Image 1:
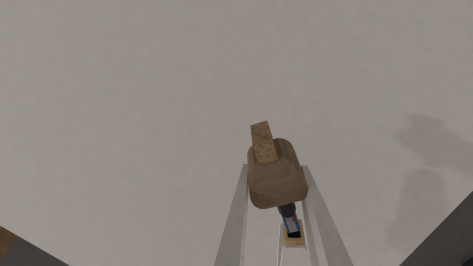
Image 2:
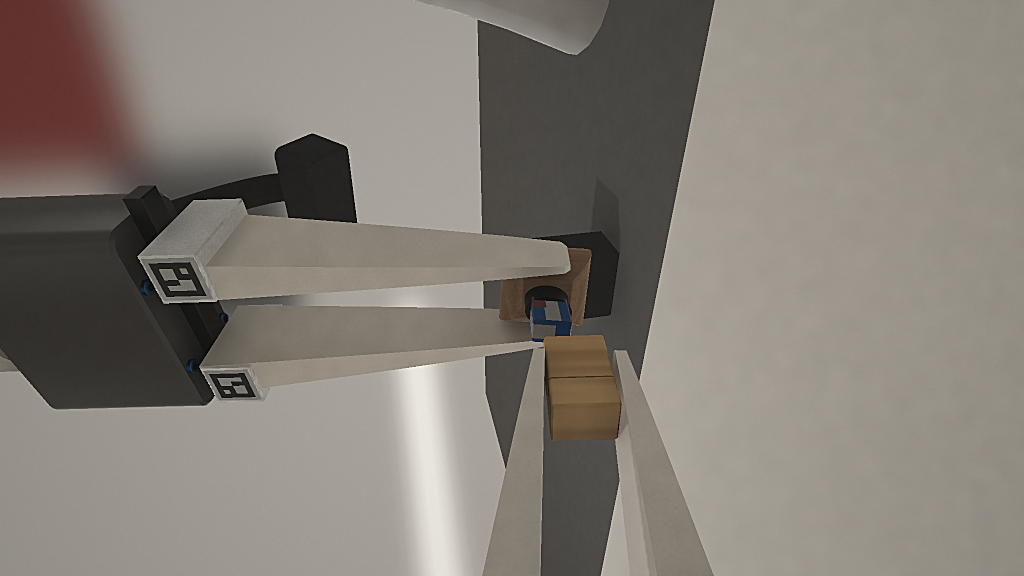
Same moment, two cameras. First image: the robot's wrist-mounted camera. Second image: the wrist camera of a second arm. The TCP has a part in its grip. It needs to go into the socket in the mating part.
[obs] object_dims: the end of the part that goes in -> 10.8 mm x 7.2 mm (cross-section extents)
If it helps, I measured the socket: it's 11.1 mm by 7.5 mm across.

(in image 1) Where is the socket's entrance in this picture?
[293, 229]
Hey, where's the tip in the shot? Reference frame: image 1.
[292, 224]
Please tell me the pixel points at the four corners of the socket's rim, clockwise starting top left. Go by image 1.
[286, 221], [298, 221], [300, 237], [288, 237]
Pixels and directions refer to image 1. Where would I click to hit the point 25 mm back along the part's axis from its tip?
[281, 193]
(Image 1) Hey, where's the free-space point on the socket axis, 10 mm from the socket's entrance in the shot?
[293, 218]
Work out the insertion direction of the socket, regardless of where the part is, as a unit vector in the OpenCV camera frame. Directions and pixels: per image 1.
[0.14, 0.85, 0.51]
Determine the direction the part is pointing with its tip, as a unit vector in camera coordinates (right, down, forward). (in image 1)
[0.34, 0.82, 0.45]
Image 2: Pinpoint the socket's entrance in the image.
[572, 353]
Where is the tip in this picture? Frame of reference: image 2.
[551, 331]
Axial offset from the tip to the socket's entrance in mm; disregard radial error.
10.6 mm
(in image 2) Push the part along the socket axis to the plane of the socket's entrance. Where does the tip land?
[555, 356]
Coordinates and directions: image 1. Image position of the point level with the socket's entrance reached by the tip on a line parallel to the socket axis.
[292, 236]
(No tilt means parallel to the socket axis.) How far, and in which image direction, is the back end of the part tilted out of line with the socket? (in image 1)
12° to the left
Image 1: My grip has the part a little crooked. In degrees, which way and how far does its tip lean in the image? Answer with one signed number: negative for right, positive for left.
-12°
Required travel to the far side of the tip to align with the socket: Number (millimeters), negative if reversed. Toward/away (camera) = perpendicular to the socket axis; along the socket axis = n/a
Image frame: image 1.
4.6
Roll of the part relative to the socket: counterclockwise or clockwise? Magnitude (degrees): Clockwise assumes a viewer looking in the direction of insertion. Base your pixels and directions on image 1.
5 deg counterclockwise
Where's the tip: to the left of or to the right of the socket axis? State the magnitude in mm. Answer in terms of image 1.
0.4 mm left
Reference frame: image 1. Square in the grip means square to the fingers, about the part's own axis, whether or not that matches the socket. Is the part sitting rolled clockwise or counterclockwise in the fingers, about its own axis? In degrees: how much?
5 deg counterclockwise
